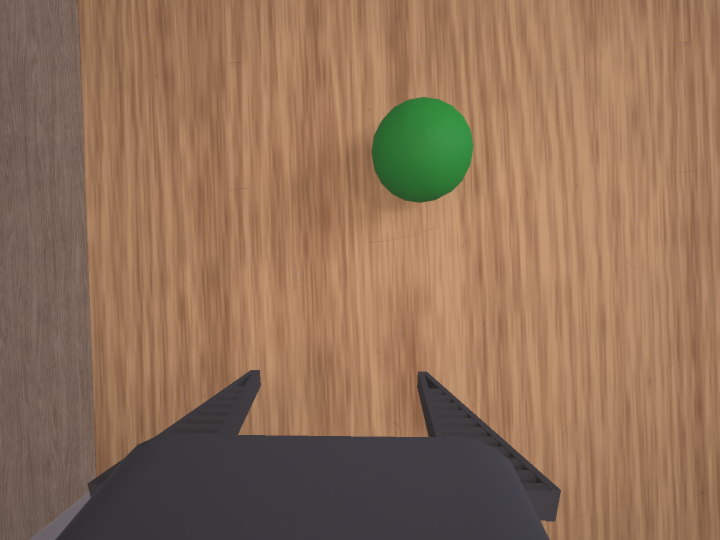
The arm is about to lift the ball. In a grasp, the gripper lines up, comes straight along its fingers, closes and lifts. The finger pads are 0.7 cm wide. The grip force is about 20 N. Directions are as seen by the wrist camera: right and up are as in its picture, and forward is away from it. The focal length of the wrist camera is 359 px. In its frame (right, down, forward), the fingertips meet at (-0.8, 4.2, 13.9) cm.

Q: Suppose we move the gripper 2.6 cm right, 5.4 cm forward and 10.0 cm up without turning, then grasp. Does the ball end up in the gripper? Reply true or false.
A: false
